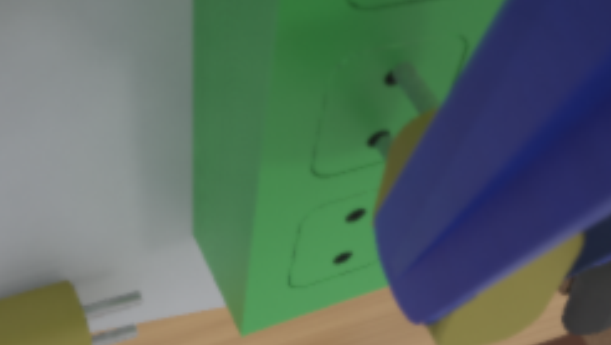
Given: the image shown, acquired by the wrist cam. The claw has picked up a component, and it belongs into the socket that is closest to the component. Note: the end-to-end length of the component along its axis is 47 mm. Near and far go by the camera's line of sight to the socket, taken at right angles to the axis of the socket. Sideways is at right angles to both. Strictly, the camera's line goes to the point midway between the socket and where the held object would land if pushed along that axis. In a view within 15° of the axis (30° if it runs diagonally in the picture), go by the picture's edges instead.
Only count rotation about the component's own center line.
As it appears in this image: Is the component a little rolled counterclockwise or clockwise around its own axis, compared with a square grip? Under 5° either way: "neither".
Clockwise
